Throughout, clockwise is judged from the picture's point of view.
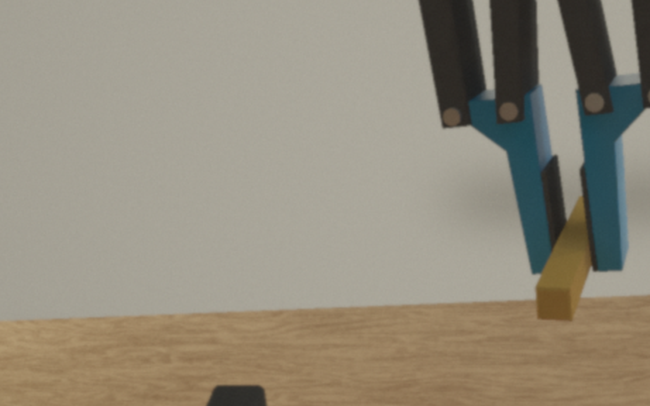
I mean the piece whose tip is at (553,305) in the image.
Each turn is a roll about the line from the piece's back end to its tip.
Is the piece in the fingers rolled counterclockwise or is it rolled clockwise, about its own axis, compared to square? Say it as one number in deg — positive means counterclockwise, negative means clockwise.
-5
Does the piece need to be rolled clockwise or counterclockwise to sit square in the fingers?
counterclockwise
